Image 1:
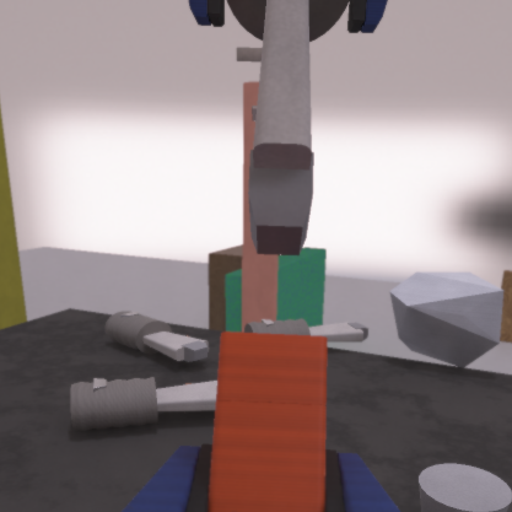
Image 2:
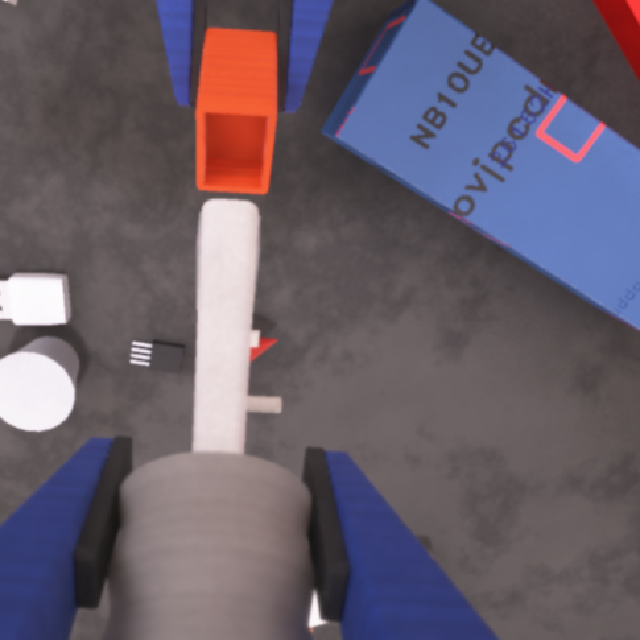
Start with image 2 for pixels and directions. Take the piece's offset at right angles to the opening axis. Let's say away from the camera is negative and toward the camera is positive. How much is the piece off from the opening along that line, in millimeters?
-0.8 mm
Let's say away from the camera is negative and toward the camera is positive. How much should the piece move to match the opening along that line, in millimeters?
+0.8 mm
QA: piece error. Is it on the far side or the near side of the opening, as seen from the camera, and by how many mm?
Far side, 0.8 mm
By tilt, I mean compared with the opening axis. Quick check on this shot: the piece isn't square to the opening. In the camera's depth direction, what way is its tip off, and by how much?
Away from the camera, 5°
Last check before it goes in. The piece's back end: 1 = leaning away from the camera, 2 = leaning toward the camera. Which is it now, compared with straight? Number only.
2
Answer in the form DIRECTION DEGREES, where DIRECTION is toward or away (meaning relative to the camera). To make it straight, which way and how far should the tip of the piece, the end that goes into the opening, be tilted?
toward 5
